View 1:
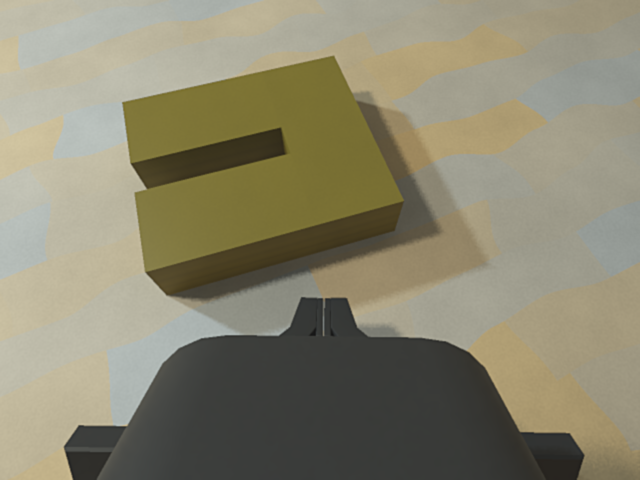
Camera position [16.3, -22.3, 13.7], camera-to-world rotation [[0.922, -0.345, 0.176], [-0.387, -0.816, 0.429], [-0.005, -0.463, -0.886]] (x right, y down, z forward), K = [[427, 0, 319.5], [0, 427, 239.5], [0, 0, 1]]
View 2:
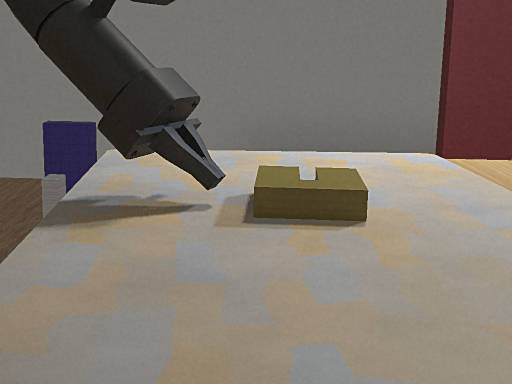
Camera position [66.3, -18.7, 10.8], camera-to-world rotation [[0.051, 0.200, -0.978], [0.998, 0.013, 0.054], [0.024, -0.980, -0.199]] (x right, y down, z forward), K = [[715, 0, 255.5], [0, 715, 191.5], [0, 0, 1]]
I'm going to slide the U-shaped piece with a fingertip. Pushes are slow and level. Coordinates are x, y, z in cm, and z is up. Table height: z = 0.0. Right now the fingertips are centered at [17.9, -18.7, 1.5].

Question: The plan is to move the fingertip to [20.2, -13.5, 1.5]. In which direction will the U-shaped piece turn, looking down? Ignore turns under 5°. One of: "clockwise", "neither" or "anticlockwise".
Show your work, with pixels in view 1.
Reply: The push goes from [323, 315] to [324, 159].
In view 1, it goes mostly up.
The center of mass is at [262, 164]. Projected to the push's height, it's at [260, 156].
The push's line passes right of the center of mass.
Pushing up, right of the center of mass, turns it counterclockwise.
Answer: anticlockwise

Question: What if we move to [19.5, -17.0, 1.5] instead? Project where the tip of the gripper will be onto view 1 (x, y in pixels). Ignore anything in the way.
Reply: [347, 247]
